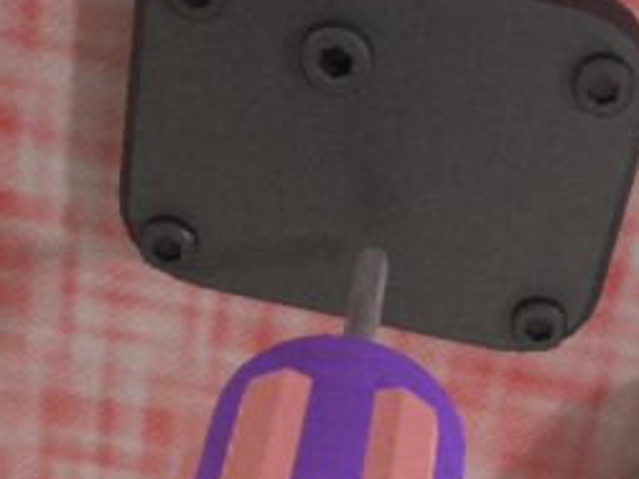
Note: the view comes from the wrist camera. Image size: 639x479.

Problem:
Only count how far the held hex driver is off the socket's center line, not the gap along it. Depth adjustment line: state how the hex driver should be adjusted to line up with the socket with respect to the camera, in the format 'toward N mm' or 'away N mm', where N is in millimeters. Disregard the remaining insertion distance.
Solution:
toward 17.7 mm

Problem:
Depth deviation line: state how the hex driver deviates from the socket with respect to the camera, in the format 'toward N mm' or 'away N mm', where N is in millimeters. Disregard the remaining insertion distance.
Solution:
away 17.7 mm

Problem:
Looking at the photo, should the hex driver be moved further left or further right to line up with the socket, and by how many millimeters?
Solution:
Further left, 7.3 mm

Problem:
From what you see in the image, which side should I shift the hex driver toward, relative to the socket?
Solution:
The left

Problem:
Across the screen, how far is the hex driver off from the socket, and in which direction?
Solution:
7.3 mm to the right

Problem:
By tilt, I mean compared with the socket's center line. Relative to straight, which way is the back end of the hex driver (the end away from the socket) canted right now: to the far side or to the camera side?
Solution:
Camera side
